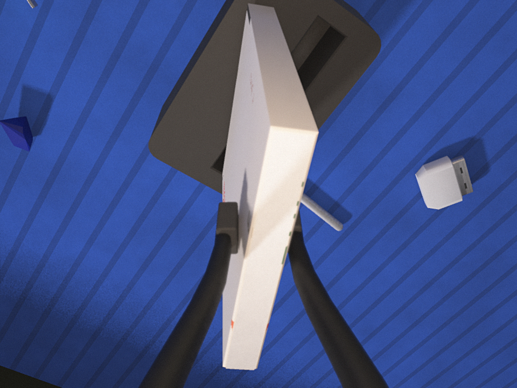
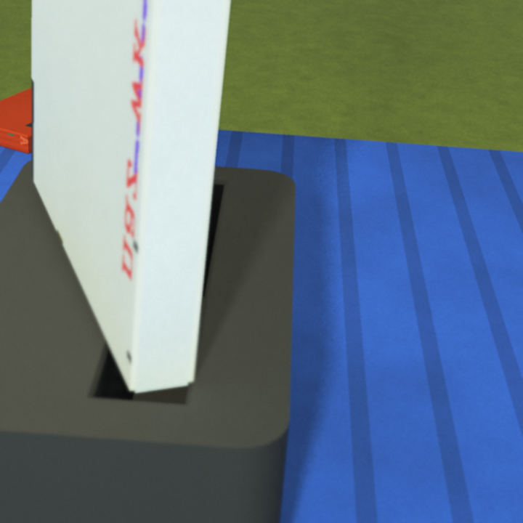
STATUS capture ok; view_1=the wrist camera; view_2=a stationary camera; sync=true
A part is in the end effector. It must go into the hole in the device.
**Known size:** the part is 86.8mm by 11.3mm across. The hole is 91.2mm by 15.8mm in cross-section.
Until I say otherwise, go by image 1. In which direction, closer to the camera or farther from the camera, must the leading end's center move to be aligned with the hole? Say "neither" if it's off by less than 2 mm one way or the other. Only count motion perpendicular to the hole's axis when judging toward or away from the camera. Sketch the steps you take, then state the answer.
Image 1: leading end at (245, 98), hole at (274, 107)
Image 2: leading end at (99, 265), hole at (171, 268)
Let g be the gap along the axis, d the offset away from image 1's camera, and s the offset to the right in image 1
s ≈ -13.5 mm
In image 1 it looks -6.0 mm out along the axis: 0.38 g + 0.92 d + 0.07 s = -6.0
In image 2 it looks 0.3 mm out along the axis: 0.87 g - 0.42 d + 0.25 s = 0.3
Solving: g = 1.3 mm, d = -6.0 mm
Final answer: Farther
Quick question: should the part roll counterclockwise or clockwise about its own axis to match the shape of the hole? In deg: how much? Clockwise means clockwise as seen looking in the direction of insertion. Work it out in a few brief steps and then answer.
Across its leading end, its midline runs from (235, 96) to (255, 99)
Matched to the hole, that would run from (236, 92) to (254, 103)
So it's rolled about 24° counterclockwise
Final answer: Clockwise, 24 degrees
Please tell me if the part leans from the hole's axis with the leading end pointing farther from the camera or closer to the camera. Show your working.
If it were straight, the part would be seen about 21° from end-on
It's seen about 23° from end-on
Its back end leans 23 - 21 = 2° farther from the camera, so its leading end points closer to the camera
Final answer: Closer
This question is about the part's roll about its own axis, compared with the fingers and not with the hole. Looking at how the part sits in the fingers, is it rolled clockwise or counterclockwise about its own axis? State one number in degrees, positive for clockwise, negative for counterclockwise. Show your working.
Across its leading end, its midline runs from (235, 96) to (255, 99)
Square in the fingers, that would run from (235, 98) to (256, 97)
So it's rolled about 11° clockwise
Final answer: 11
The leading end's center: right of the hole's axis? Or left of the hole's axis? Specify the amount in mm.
Left, 13.5 mm
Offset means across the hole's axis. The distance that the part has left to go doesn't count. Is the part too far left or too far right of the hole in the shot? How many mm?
Left, 13.5 mm
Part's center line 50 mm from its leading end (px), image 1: (250, 148)
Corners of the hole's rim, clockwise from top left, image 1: (318, 17), (345, 37), (237, 181), (212, 167)
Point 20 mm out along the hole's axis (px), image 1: (276, 124)
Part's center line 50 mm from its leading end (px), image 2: (109, 26)
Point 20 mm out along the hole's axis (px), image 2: (173, 180)
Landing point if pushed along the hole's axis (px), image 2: (99, 270)
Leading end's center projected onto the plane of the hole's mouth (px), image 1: (245, 97)
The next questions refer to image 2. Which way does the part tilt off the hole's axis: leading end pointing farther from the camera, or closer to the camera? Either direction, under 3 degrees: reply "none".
none
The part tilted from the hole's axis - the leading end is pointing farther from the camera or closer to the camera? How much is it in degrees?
0 degrees
